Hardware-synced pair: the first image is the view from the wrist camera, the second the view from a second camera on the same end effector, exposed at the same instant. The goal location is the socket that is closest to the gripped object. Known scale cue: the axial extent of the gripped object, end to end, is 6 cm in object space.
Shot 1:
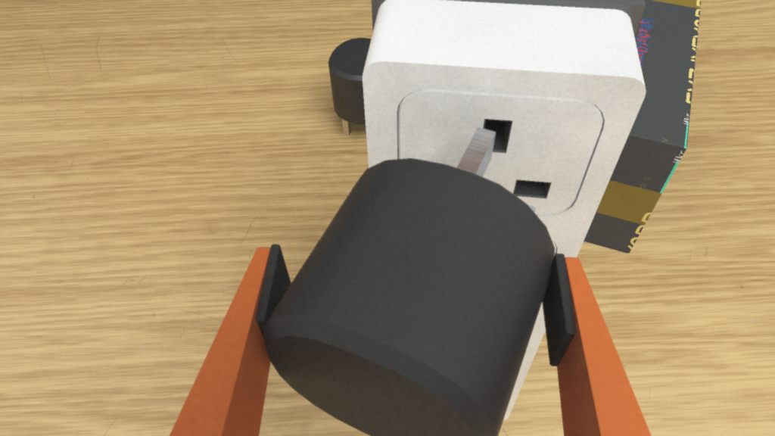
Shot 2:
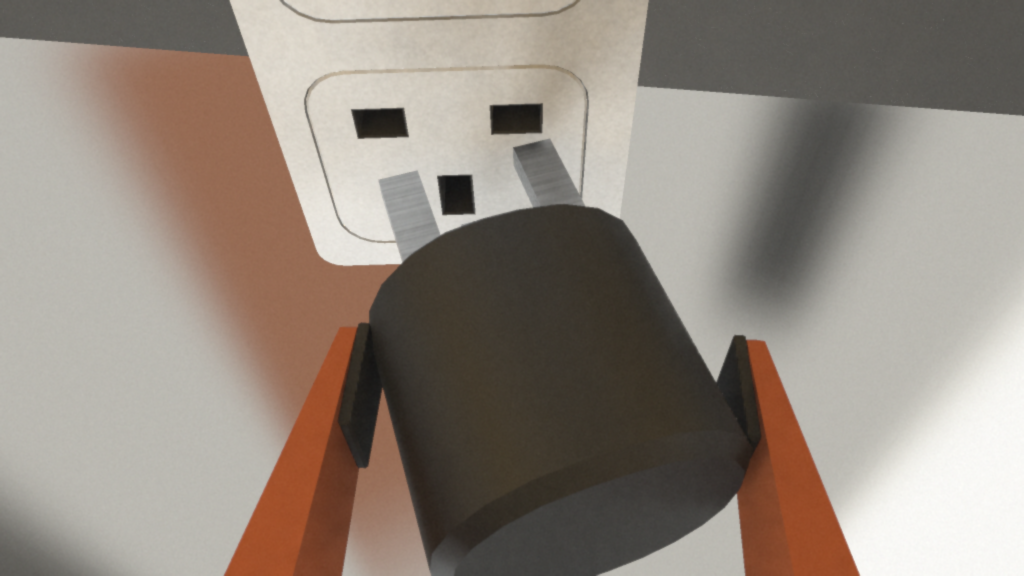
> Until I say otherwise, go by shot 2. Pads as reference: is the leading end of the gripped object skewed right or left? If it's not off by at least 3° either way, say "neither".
left
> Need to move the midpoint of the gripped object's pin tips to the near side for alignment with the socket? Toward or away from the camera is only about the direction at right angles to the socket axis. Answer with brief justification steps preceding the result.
Shot 2: leading end at (469, 206), socket at (453, 164)
Shot 1: leading end at (481, 165), socket at (491, 159)
Let g be the gap along the axis, d the offset away from shot 2's camera, and s the offset to the right in shot 2
s ≈ 3.0 mm
In shot 2 it looks 6.8 mm out along the axis: 0.69 g + 0.73 d - 0.01 s = 6.8
In shot 1 it looks 1.5 mm out along the axis: 0.72 g - 0.68 d - 0.13 s = 1.5
Solving: g = 6.1 mm, d = 3.6 mm
Answer: yes
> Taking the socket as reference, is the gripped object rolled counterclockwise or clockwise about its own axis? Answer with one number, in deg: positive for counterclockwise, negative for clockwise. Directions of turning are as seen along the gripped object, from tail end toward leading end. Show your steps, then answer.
Across its leading end, its midline runs from (388, 226) to (547, 186)
Matched to the socket, that would run from (388, 226) to (547, 186)
So it's rolled about 0°
Answer: 0
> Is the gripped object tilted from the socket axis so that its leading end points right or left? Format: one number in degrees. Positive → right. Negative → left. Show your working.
Leading end at (469, 206)
50 mm back along its center line: (574, 467)
If it were straight, that would be at (464, 484)
The difference has a component of 109.4 px right
At about 7.55 px/mm, that's 109.4 / 7.55 = 14.5 mm
Its tail end leans asin(14.5 / 50) = 17° that way, so its leading end points left
Answer: -17
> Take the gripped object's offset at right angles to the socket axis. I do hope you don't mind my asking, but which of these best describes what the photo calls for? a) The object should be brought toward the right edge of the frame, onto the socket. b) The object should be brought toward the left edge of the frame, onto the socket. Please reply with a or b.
b
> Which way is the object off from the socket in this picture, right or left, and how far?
Right, 3.0 mm
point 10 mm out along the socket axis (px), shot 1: (490, 191)
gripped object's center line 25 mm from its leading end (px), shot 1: (441, 248)
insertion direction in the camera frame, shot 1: [0.13, -0.79, 0.60]
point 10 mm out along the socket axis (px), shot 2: (451, 207)
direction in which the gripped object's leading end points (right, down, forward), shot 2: [-0.31, -0.76, 0.57]
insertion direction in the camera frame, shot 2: [-0.02, -0.79, 0.61]
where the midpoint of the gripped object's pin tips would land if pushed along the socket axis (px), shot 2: (470, 180)
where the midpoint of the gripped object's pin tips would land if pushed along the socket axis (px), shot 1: (482, 146)
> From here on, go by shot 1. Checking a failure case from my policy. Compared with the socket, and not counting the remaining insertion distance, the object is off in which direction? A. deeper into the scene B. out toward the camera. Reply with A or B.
B
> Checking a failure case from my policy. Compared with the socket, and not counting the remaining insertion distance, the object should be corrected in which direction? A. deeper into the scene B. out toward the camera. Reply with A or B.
A
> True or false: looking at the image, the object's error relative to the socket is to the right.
False
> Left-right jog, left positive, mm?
-2.2 mm
